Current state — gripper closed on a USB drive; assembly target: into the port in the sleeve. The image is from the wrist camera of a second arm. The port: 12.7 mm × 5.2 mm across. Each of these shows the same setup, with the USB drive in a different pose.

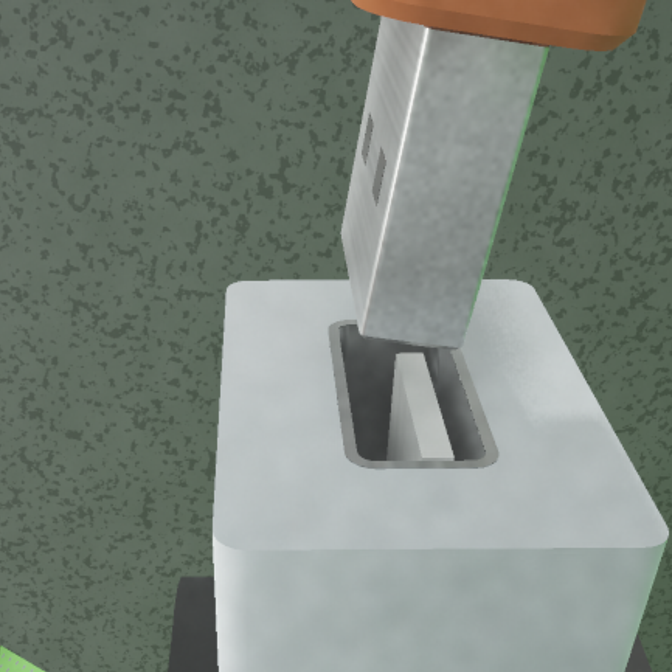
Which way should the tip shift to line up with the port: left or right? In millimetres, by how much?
Right, 1 mm
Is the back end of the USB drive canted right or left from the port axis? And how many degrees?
Right, 8 deg
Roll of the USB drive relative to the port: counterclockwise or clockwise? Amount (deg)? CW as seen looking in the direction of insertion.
0 deg
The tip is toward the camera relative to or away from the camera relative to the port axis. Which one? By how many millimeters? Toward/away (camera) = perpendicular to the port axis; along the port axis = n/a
Away, 4 mm
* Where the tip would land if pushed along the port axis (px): (390, 343)
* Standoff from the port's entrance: 3 mm

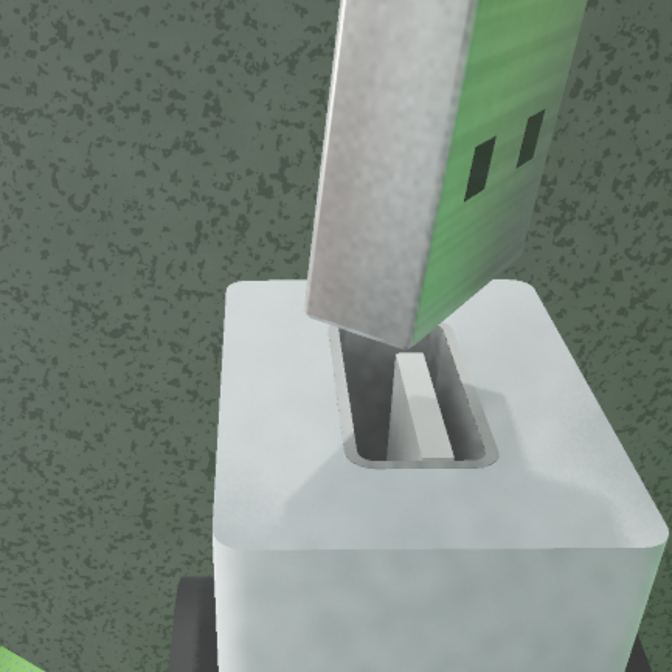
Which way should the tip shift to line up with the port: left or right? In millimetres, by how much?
0 mm
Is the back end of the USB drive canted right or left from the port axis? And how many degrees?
Right, 5 deg
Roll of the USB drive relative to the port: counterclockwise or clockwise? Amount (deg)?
Clockwise, 32 deg
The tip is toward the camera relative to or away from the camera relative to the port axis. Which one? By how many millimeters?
Toward, 1 mm
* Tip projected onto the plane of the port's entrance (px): (408, 402)
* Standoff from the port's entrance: 5 mm

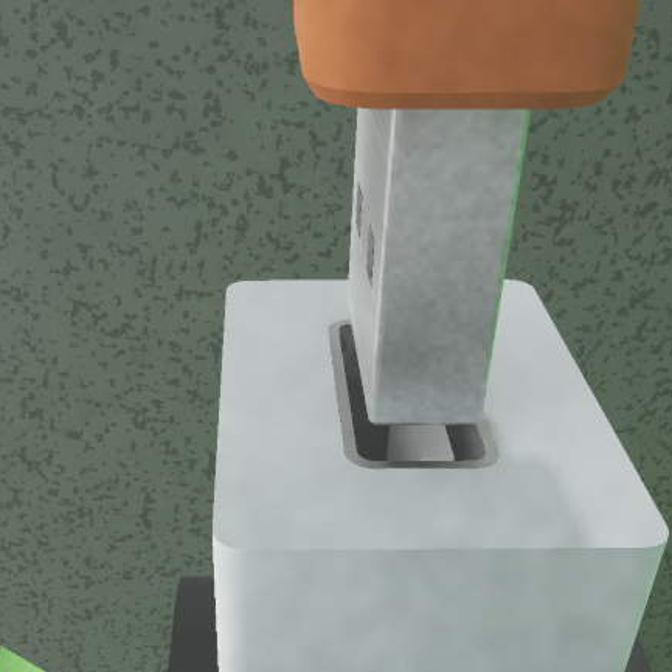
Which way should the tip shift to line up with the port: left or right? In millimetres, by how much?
0 mm
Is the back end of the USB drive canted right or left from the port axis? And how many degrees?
0 deg
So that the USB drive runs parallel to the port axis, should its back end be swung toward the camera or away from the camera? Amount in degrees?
0 deg
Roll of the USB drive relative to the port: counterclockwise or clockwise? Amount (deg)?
0 deg
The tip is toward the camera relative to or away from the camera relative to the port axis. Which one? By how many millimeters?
0 mm
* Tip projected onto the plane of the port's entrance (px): (404, 385)
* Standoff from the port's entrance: 1 mm

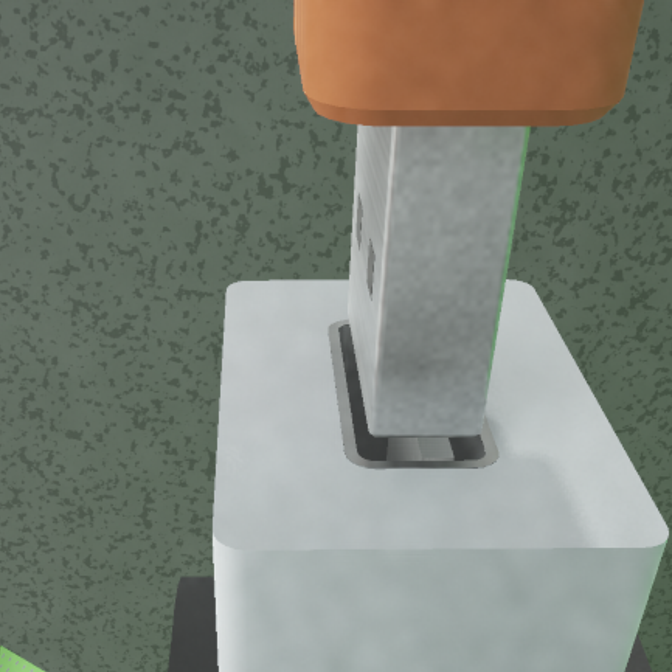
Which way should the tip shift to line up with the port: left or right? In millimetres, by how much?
0 mm
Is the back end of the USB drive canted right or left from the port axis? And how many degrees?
0 deg
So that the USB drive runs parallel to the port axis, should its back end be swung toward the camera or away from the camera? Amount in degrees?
0 deg
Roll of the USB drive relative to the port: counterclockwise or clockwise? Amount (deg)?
0 deg
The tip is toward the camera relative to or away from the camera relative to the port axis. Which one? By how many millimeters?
0 mm
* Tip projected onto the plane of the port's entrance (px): (405, 387)
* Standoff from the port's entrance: 1 mm

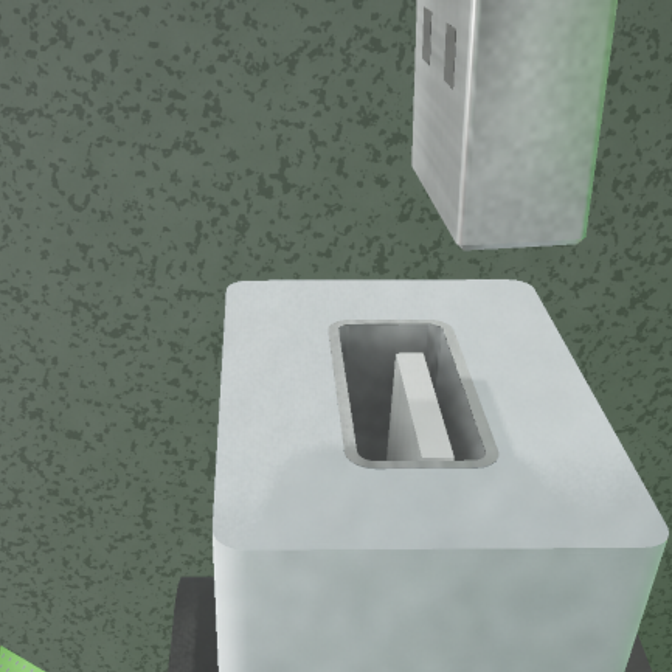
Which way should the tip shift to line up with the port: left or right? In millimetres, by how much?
Left, 3 mm
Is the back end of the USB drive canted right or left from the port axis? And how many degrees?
Left, 4 deg
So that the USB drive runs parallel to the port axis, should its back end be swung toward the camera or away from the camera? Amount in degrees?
Toward, 3 deg
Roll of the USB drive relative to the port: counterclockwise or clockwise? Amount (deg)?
0 deg
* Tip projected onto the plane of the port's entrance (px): (461, 387)
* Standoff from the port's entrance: 8 mm

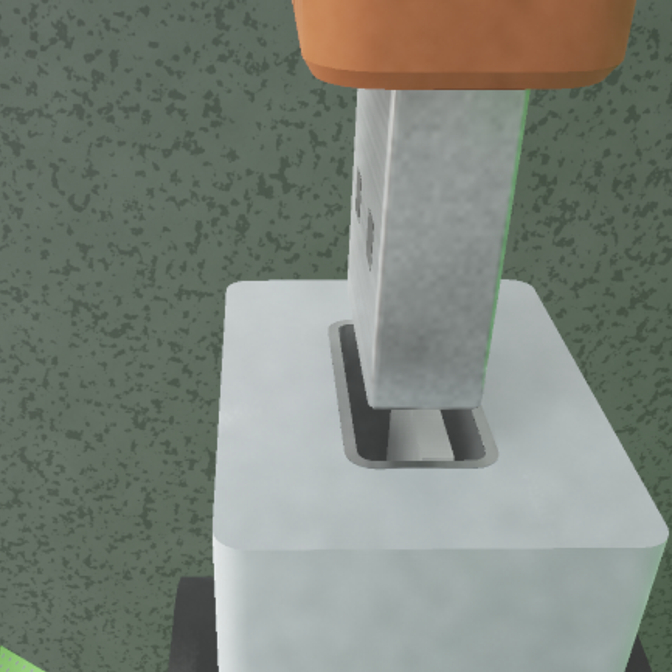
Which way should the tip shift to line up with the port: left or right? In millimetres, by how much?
0 mm
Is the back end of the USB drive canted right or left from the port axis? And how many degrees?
0 deg
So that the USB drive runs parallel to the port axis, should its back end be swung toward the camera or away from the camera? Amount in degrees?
0 deg
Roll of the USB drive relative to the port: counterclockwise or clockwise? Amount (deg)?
0 deg
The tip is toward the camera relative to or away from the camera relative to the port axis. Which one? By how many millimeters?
0 mm
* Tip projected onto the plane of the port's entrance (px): (403, 381)
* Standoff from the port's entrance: 2 mm

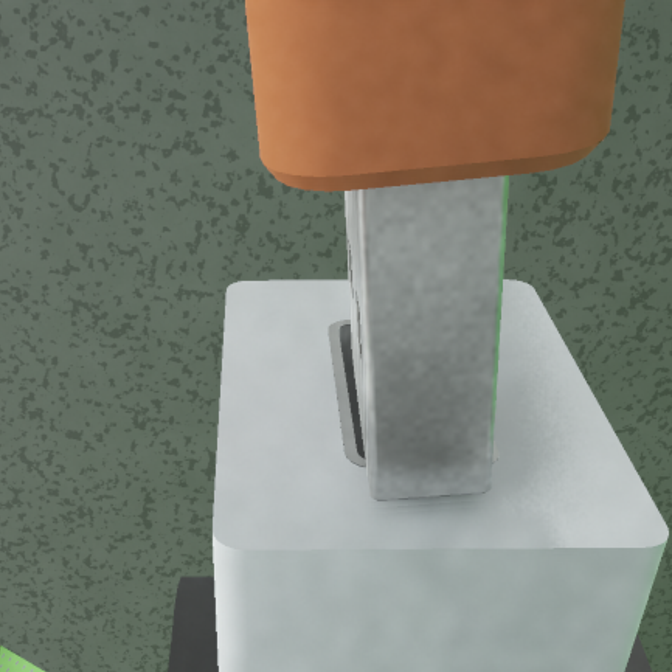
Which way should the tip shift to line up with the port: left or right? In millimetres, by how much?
Left, 1 mm
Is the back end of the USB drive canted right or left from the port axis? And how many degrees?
Left, 5 deg
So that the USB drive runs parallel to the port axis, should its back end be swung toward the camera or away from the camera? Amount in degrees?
Away, 1 deg
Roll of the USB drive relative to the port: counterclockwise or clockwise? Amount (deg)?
Clockwise, 1 deg
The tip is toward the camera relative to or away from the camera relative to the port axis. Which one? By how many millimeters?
Toward, 4 mm
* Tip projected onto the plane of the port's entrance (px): (413, 426)
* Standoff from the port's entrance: 0 mm

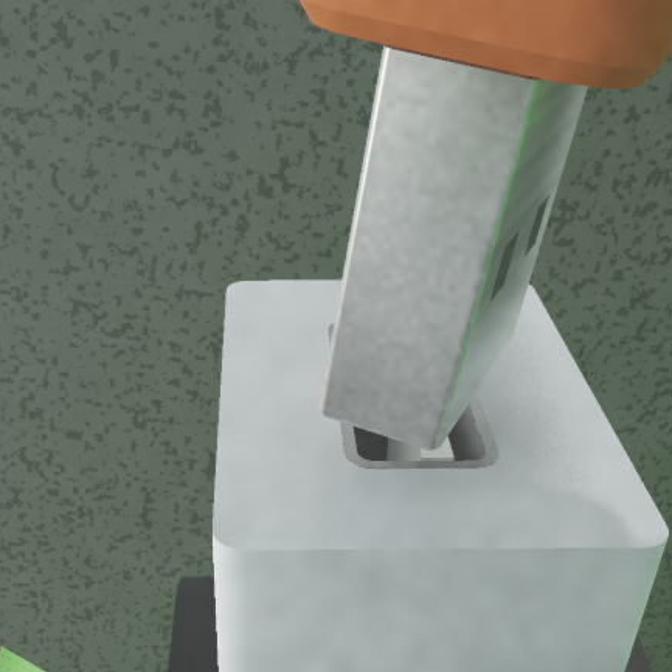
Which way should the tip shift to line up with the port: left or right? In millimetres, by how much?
Left, 1 mm
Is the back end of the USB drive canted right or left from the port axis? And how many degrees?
Right, 7 deg
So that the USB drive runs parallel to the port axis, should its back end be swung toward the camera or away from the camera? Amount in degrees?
Toward, 2 deg
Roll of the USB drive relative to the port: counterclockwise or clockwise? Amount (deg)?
Clockwise, 25 deg
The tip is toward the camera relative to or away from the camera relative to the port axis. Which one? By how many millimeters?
Toward, 5 mm
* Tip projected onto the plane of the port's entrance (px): (416, 442)
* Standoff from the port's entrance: 3 mm
